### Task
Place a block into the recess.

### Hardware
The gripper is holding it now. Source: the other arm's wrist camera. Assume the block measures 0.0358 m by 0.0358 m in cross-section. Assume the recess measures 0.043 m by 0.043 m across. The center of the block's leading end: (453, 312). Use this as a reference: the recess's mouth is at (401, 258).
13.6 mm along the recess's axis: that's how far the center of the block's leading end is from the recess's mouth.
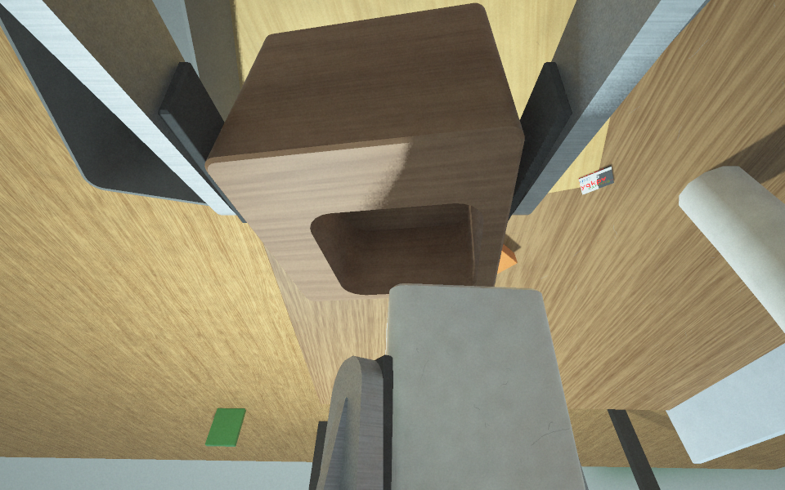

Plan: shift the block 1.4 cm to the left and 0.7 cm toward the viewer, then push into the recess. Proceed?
Not yet. Tilt the block's back end 3° toward the viewer, pivoting on its leading end. Turn it 11° anticlockwise, as seen from its back end. Then make that move, and push it straight in.
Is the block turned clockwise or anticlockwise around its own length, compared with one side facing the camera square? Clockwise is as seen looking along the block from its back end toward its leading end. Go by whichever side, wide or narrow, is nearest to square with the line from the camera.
clockwise
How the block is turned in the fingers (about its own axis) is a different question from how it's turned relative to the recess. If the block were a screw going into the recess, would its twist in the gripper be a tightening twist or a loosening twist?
It would be a loosening twist of 30 degrees.
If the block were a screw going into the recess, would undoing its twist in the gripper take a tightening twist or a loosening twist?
It would take a tightening twist of 30 degrees.
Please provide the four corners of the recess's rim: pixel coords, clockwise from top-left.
(301, 215), (486, 200), (475, 289), (346, 296)
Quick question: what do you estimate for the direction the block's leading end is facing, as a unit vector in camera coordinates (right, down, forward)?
[0.02, -0.85, 0.53]
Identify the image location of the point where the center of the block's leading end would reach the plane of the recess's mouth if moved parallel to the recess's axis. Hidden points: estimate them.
(450, 269)
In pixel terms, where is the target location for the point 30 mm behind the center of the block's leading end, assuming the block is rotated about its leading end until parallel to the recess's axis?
(464, 438)
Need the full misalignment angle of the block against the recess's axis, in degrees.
3°
